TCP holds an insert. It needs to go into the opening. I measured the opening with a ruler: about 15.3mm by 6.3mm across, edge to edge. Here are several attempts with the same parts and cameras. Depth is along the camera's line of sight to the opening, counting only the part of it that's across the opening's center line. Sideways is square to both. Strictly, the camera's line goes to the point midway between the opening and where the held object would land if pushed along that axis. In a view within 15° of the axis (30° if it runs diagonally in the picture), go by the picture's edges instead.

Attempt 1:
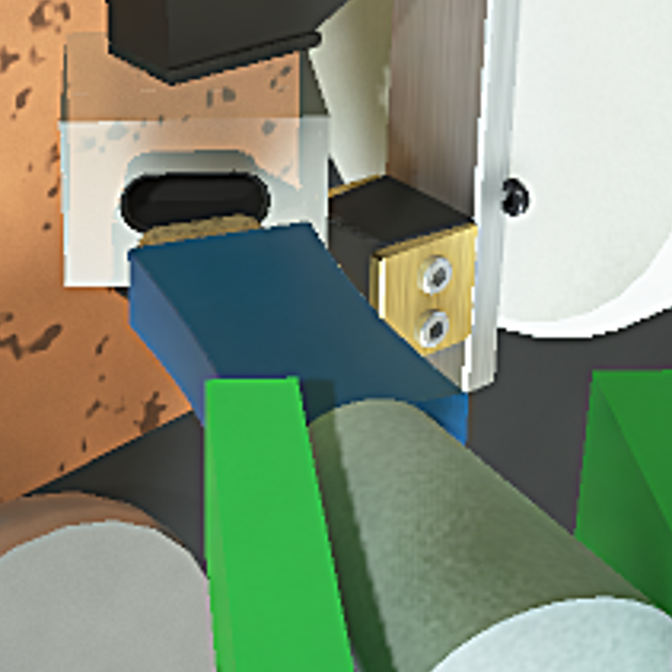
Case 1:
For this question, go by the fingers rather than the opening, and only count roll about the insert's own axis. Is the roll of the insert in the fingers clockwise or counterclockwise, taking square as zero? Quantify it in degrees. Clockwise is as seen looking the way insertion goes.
0.1 degrees counterclockwise
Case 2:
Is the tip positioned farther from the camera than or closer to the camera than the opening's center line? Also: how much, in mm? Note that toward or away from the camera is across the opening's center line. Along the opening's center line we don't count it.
1.8 mm farther
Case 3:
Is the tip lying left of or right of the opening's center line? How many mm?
0.2 mm left
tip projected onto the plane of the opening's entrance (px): (194, 218)

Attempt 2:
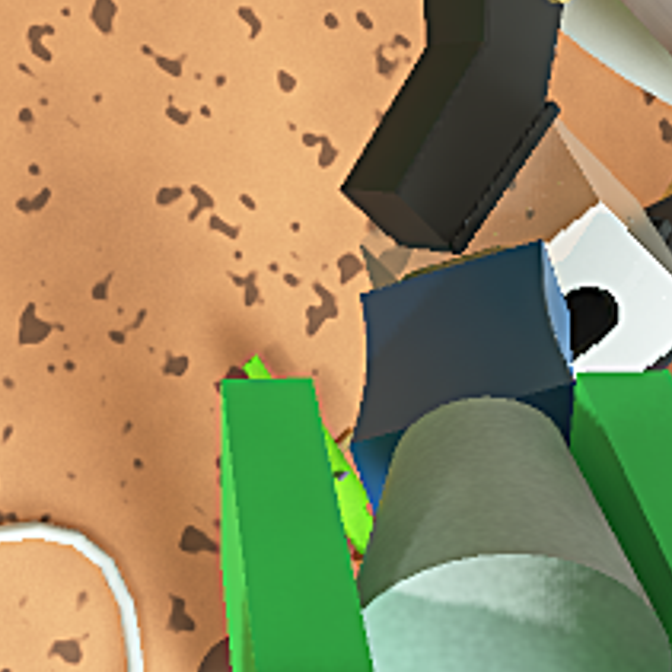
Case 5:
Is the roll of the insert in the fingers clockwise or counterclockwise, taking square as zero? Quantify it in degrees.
20.4 degrees counterclockwise
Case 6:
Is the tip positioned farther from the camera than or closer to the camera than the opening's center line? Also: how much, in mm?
12.8 mm closer
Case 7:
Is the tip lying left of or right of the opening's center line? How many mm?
6.5 mm left
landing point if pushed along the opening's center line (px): (457, 271)

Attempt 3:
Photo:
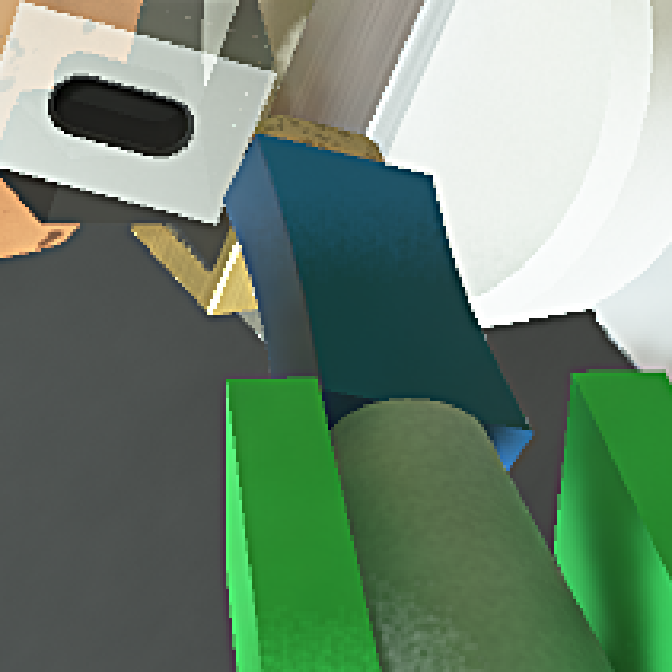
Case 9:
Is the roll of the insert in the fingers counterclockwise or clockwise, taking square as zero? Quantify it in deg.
20.9 degrees clockwise
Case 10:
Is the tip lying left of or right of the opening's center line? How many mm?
19.9 mm right
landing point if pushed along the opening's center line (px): (303, 105)

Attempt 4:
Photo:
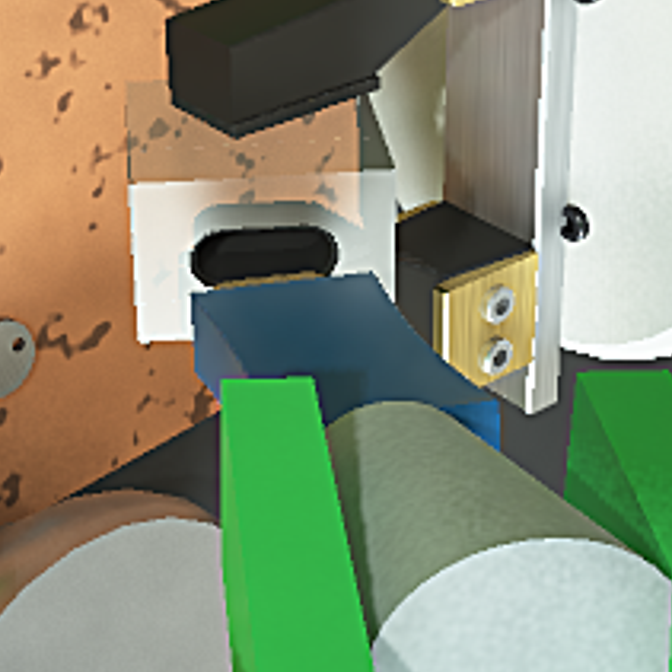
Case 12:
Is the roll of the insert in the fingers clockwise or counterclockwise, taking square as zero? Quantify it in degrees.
2.7 degrees counterclockwise
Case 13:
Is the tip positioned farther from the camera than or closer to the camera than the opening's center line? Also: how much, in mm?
2.2 mm farther
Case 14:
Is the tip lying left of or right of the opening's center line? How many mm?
0.4 mm left
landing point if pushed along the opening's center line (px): (264, 275)

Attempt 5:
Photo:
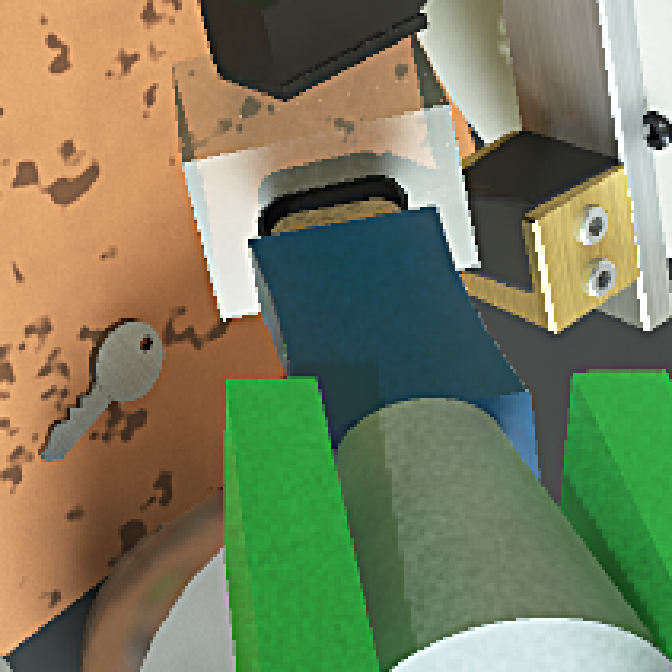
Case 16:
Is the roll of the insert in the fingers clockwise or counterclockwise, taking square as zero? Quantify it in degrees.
9.3 degrees counterclockwise
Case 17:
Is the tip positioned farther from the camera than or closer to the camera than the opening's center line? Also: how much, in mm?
0.2 mm farther
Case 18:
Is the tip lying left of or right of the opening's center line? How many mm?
0.0 mm
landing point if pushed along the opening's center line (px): (333, 216)

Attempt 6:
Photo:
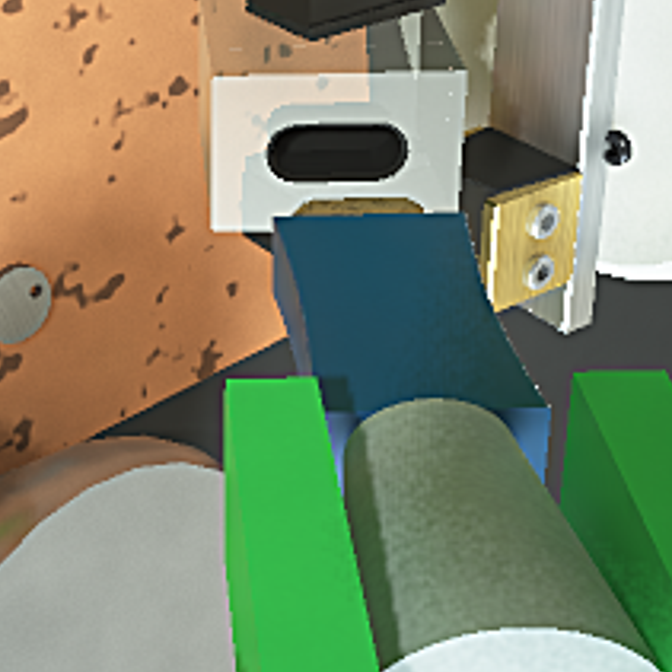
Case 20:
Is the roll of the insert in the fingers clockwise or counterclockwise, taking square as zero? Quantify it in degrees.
0.0 degrees
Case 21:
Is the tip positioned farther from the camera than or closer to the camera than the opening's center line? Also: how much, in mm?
0.0 mm
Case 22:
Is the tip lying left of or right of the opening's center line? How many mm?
0.0 mm
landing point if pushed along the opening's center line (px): (337, 152)

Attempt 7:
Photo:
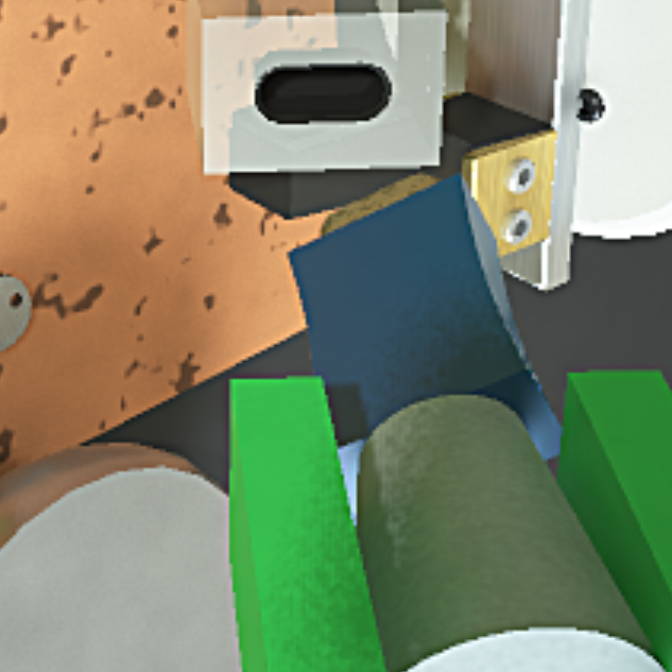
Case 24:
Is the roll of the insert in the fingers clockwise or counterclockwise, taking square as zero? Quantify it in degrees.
28.2 degrees counterclockwise
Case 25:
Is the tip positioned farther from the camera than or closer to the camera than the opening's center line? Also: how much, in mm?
4.7 mm farther
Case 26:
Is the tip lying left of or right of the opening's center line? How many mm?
1.0 mm right
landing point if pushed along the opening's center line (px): (344, 122)
